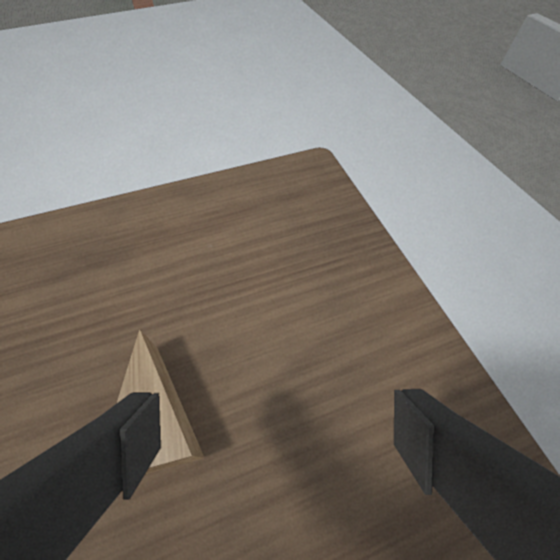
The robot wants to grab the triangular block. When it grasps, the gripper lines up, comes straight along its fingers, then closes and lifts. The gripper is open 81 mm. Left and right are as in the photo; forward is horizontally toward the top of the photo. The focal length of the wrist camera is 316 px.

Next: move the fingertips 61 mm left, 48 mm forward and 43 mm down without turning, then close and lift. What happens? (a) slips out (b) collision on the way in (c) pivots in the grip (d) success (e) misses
d

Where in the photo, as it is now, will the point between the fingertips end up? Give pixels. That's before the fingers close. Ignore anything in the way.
(165, 333)

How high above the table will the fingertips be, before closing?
33 mm
